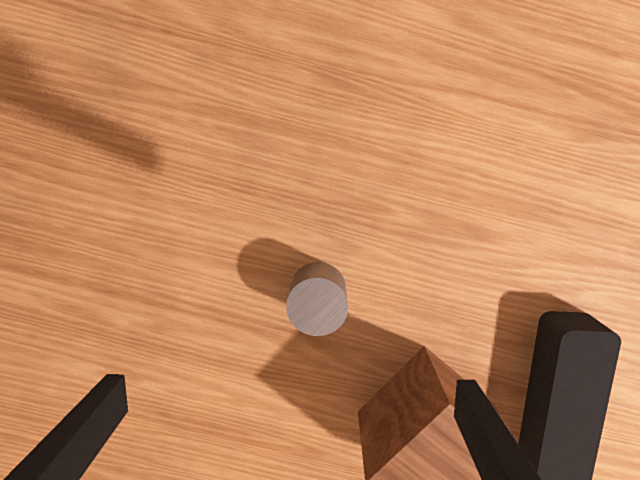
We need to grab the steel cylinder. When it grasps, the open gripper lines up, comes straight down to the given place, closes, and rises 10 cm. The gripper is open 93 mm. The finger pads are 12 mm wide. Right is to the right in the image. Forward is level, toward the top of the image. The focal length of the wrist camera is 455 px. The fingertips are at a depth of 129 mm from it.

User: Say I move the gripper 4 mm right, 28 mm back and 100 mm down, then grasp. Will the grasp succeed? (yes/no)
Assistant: no

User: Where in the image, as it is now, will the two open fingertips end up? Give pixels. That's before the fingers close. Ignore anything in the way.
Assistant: [224, 331] and [406, 334]

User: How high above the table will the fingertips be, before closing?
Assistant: 10 mm

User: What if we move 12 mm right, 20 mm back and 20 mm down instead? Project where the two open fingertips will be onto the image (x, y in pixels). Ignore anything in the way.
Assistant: [194, 413] and [472, 418]
